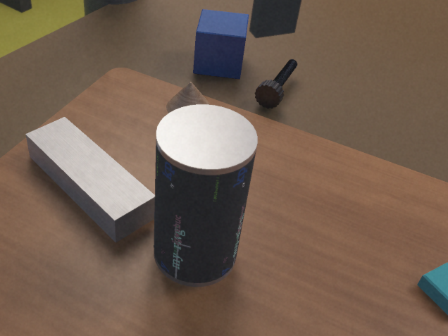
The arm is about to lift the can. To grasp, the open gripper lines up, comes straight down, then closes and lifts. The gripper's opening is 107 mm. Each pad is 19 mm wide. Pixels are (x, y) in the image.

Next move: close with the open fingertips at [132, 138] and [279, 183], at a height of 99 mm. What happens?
It's held firmly, and lifts cleanly.
